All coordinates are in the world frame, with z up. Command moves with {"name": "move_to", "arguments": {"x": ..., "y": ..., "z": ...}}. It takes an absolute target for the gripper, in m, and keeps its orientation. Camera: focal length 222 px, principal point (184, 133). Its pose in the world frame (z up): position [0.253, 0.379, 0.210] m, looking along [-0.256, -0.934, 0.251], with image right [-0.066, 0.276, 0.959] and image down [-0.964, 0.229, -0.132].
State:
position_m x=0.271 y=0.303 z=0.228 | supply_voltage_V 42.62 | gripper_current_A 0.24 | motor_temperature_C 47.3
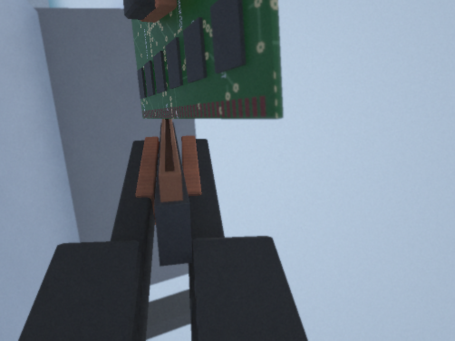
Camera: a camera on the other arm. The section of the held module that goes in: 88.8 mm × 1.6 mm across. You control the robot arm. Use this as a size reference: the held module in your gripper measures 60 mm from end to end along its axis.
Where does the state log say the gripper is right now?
x=0.271 y=0.303 z=0.228
